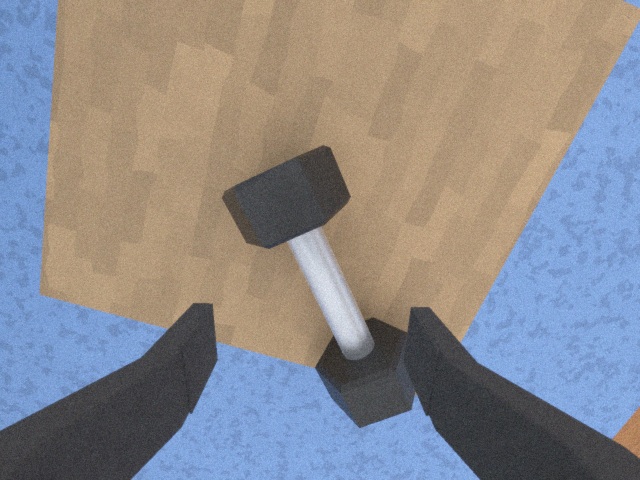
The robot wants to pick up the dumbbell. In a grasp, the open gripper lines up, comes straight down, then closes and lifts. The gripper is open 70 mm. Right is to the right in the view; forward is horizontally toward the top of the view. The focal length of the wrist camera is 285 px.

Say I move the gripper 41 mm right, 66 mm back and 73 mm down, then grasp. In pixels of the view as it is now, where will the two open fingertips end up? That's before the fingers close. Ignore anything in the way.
(323, 352) and (426, 353)

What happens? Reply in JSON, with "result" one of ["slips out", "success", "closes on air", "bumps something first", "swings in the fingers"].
{"result": "slips out"}

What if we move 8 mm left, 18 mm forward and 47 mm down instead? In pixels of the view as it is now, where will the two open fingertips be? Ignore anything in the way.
(227, 245) and (366, 248)

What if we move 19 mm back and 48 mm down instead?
(248, 309) and (377, 311)

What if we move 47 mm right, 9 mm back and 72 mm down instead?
(333, 274) and (445, 276)

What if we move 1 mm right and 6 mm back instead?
(221, 346) and (409, 349)

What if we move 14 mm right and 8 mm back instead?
(256, 350) and (442, 353)

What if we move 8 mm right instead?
(237, 332) and (428, 335)

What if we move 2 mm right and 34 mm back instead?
(228, 406) and (403, 407)

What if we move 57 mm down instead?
(250, 270) and (375, 273)
